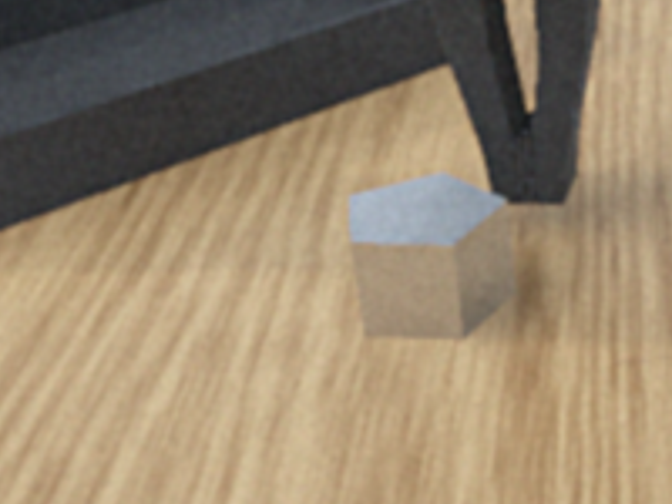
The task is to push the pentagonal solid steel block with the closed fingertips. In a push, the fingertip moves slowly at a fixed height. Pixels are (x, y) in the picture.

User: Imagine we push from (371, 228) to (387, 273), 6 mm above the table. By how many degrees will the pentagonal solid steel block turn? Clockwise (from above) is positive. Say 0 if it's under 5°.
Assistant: -10
